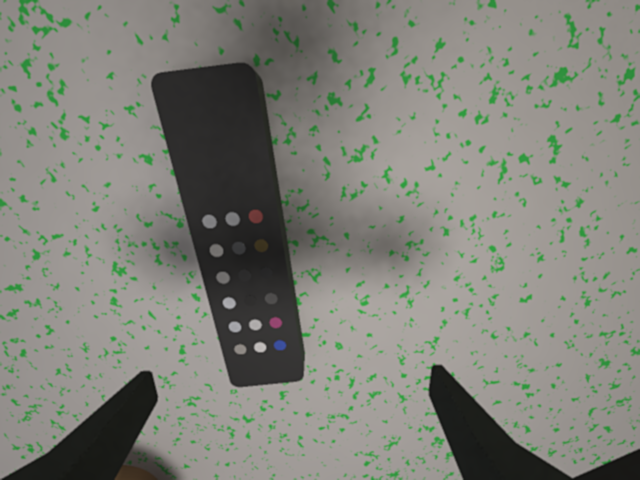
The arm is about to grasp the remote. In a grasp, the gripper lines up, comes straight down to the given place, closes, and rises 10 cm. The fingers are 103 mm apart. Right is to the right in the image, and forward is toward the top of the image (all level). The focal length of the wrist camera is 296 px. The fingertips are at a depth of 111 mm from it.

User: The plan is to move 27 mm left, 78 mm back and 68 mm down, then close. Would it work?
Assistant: No.

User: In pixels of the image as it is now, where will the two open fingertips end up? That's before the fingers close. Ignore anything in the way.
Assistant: (187, 396) and (339, 393)

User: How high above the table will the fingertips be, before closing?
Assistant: 11 mm
